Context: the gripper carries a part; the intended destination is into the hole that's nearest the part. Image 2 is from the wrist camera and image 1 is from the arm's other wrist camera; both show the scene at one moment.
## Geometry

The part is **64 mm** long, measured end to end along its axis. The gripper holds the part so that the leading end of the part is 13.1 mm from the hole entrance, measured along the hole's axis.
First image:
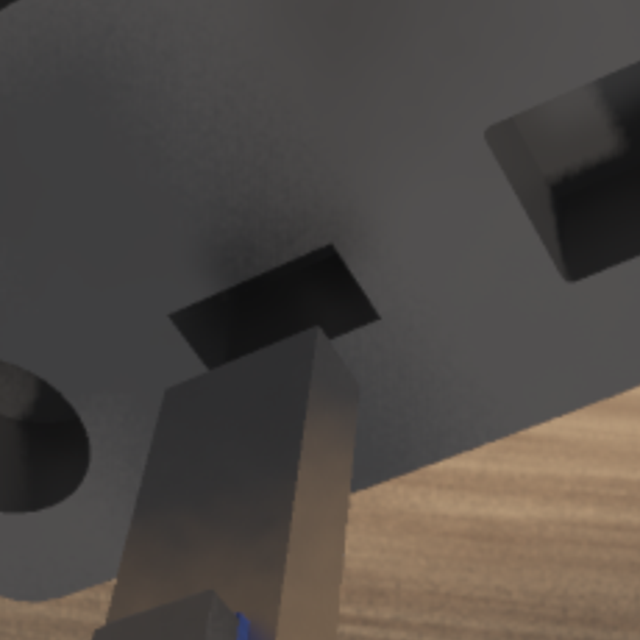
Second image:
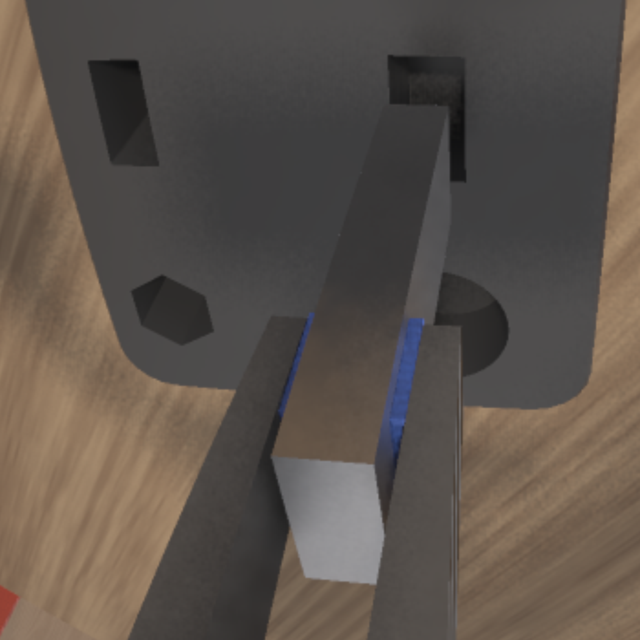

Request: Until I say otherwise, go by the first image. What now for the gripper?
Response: It's lined up and straight, so slide it straight in.
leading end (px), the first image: (261, 387)
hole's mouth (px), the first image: (273, 317)
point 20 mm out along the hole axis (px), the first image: (253, 425)
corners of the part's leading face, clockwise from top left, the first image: (165, 389), (318, 325), (359, 385), (209, 444)
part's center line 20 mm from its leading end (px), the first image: (239, 511)
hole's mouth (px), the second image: (427, 120)
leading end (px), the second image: (418, 164)
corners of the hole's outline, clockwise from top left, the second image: (387, 55), (465, 57), (465, 182), (394, 179)
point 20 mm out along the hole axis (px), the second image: (410, 190)
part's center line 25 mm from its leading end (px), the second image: (392, 271)
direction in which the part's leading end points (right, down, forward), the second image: [0.03, -0.59, 0.81]
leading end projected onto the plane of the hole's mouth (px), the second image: (429, 121)
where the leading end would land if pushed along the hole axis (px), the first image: (274, 318)
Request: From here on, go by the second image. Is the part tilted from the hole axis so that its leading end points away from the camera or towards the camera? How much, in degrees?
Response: 0 deg
